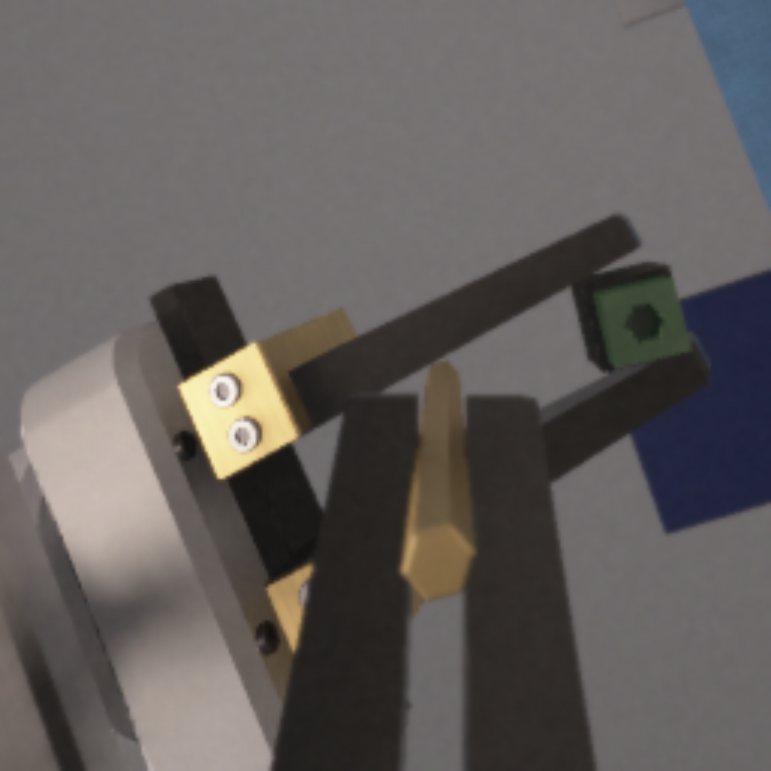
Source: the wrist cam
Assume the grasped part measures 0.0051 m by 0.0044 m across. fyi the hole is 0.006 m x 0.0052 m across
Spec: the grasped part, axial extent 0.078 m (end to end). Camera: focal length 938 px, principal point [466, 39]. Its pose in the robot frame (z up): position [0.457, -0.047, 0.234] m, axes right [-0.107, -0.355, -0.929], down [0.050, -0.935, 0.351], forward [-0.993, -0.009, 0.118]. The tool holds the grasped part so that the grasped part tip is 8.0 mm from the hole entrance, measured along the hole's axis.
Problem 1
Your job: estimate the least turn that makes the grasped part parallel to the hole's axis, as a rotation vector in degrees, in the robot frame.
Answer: [0, 0, 0]
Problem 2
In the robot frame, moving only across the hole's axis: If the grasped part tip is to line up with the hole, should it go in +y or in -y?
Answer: -y
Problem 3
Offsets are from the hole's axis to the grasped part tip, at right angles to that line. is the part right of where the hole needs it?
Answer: no
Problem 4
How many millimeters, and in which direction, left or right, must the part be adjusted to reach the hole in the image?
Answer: 32.4 mm, right
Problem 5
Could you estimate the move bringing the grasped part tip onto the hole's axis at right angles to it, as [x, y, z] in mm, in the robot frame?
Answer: [-5.8, -5.3, -32.2]
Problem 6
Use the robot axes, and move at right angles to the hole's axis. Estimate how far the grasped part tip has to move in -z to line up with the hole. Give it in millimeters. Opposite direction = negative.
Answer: +32.2
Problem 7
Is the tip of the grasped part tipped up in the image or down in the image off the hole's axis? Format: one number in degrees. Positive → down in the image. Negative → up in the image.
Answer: 0
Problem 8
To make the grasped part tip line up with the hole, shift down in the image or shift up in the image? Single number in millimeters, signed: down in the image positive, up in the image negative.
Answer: -6.9
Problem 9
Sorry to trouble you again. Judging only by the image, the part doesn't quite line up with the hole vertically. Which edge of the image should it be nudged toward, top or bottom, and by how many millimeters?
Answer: Top, 6.9 mm
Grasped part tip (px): [442, 377]
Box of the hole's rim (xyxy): [628, 305, 662, 341]
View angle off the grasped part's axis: 9°
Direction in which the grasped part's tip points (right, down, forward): [-0.02, 0.19, 0.98]
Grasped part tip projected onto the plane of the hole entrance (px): [442, 368]
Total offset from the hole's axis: 33.1 mm
